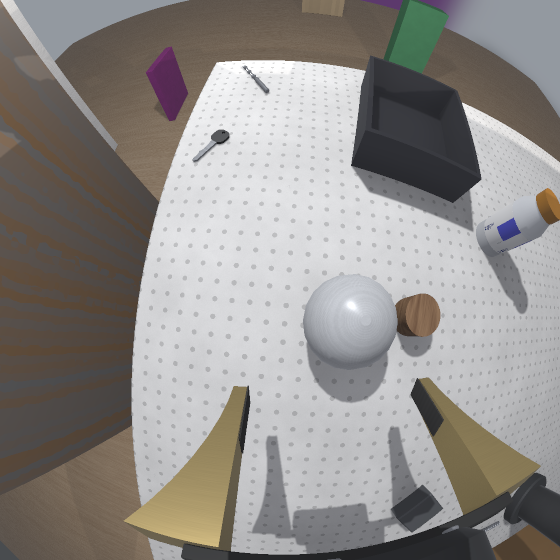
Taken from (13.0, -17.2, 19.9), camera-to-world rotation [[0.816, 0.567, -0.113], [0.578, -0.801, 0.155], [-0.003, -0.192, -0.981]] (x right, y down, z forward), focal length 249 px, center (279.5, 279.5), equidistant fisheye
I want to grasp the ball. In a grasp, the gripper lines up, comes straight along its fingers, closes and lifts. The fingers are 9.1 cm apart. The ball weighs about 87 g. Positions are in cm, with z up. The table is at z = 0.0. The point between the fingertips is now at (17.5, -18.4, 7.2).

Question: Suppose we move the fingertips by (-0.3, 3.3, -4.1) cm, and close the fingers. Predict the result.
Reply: It's held firmly, and lifts cleanly.

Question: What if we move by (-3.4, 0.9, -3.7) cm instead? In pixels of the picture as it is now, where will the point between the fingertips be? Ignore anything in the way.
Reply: (291, 342)

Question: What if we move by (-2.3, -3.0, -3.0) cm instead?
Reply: (270, 399)

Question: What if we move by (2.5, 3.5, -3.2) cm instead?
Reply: (385, 357)

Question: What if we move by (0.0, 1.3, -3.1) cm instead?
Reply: (338, 365)

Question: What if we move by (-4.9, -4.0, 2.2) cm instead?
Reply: (204, 414)

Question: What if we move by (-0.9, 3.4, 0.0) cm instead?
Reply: (360, 330)

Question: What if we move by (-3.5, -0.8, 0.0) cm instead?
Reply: (273, 370)

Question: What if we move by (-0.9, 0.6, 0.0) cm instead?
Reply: (330, 375)
